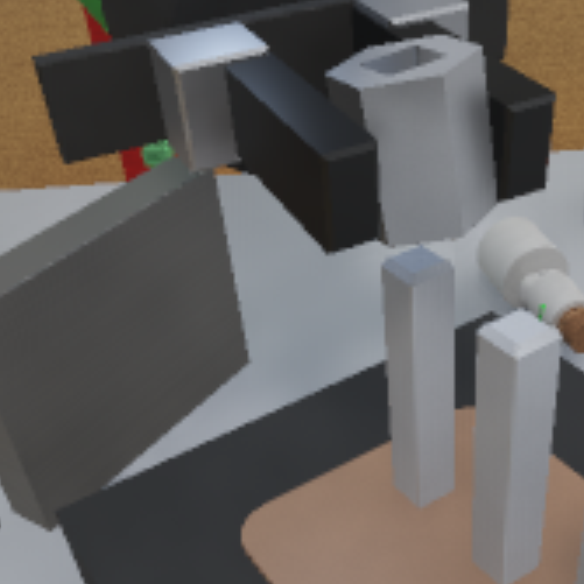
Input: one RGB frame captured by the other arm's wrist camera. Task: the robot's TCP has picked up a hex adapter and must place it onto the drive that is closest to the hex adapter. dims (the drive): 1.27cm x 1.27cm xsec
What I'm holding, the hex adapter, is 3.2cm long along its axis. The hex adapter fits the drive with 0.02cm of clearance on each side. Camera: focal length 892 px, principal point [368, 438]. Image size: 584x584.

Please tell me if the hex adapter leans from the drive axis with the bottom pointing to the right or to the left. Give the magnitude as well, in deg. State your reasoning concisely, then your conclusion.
Bottom at [426, 215]
30 mm back along its center line: [404, 71]
If it were straight, that would be at [423, 72]
The difference has a component of 19.4 px to the left
At about 5.22 px/mm, that's 19.4 / 5.22 = 3.7 mm
Its rear end leans asin(3.7 / 30) = 7° that way, so its bottom points to the right
So: Right, 7°

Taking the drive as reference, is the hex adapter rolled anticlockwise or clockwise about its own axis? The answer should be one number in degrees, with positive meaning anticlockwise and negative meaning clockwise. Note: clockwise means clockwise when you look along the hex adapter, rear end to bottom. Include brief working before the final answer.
Across its bottom, its midline runs from [372, 237] to [478, 194]
Matched to the drive, that would run from [376, 239] to [474, 192]
So it's rolled about 7° clockwise
So: -7

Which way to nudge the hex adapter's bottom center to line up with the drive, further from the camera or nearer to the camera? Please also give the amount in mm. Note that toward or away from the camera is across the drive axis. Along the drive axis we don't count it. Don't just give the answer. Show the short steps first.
Bottom at [426, 215], drive at [417, 258]
Gap along the axis ≈ 13.1 mm
Pushed straight on, it lands at [427, 269]
Its miss has a component of 10.6 px nearer to the camera
Scale that way ≈ 2.29 px/mm
Offset = 10.6 / 2.29 = 4.6 mm
So: Further, 4.6 mm
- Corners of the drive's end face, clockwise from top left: [385, 257], [422, 242], [450, 260], [412, 275]
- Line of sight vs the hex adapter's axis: 66°
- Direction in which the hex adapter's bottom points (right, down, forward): [0.18, 0.77, 0.61]
